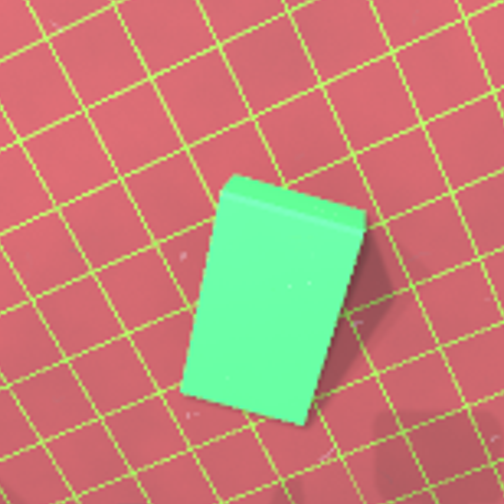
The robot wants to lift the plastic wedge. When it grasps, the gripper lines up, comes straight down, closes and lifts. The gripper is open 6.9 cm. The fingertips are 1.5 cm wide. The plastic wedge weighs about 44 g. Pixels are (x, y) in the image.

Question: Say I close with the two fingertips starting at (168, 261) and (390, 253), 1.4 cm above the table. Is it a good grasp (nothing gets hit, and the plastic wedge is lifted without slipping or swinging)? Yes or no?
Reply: Yes
